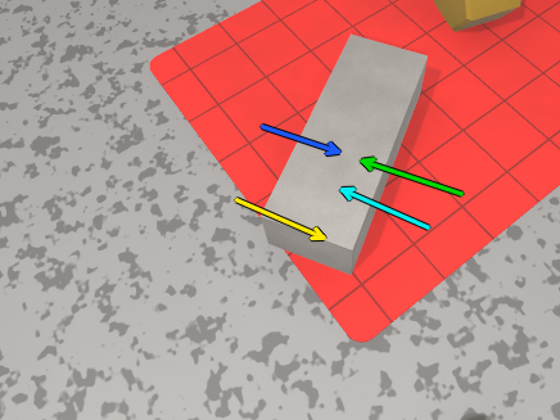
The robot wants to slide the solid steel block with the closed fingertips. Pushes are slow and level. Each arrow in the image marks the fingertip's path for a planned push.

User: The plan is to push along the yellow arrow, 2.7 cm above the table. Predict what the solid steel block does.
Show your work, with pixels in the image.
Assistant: The push goes from (236, 200) to (323, 237).
In the image, it goes mostly right.
The center of mass is at (351, 146).
The push's line passes below the center of mass.
Pushing right, below the center of mass, turns it counterclockwise.
Answer: It slides, and turns counterclockwise by about 35° (seen from above).
